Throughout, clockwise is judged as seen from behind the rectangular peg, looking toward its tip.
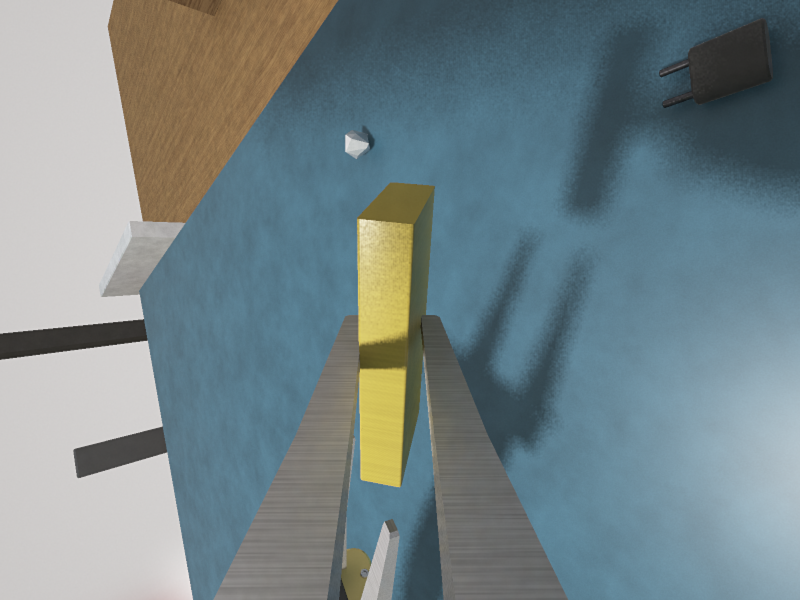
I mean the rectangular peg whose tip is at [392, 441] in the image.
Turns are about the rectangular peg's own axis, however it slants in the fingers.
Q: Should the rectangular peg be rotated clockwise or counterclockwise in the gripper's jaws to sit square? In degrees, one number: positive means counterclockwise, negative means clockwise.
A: +12
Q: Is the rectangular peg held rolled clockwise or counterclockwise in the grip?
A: Clockwise
